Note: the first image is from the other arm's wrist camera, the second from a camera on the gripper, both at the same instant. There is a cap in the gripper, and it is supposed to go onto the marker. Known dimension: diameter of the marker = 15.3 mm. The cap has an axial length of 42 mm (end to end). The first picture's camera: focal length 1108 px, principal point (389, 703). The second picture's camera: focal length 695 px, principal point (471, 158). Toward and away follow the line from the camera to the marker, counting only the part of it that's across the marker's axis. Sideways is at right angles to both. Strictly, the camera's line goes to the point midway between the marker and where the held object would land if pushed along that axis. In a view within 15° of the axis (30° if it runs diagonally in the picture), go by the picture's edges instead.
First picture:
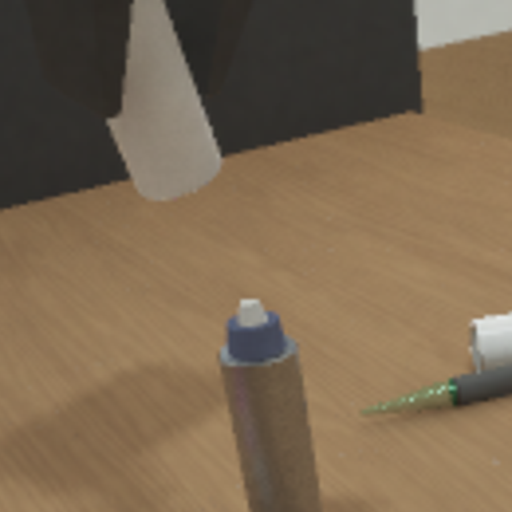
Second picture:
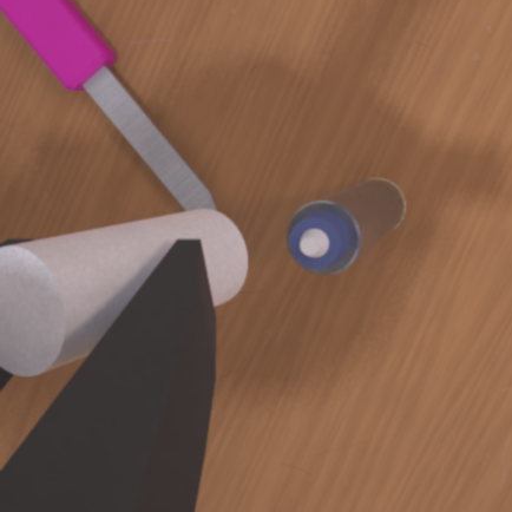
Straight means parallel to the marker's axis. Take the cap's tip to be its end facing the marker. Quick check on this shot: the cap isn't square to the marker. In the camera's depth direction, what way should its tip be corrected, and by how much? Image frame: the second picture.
Away from the camera, 15°
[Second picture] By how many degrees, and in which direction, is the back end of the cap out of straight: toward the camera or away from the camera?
15°, away from the camera
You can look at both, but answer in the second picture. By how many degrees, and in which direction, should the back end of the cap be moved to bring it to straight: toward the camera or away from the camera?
15°, toward the camera
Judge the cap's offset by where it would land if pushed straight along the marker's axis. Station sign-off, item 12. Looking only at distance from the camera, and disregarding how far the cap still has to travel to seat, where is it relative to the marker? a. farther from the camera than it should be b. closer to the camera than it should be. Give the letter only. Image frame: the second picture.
a
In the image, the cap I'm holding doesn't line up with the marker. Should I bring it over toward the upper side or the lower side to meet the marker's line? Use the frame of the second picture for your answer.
lower
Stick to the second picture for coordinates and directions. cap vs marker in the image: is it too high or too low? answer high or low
high
